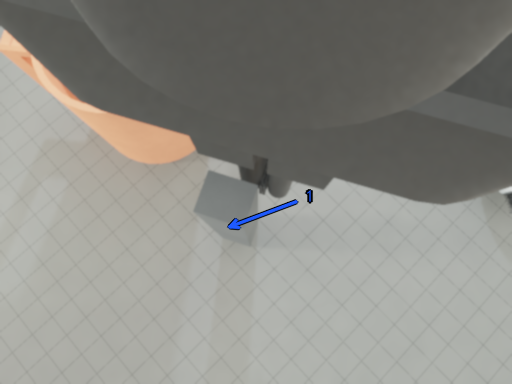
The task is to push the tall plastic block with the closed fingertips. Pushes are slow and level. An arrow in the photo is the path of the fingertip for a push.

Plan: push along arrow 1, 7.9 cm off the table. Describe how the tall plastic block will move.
It starts to tip over.

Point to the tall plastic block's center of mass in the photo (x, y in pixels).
[235, 219]
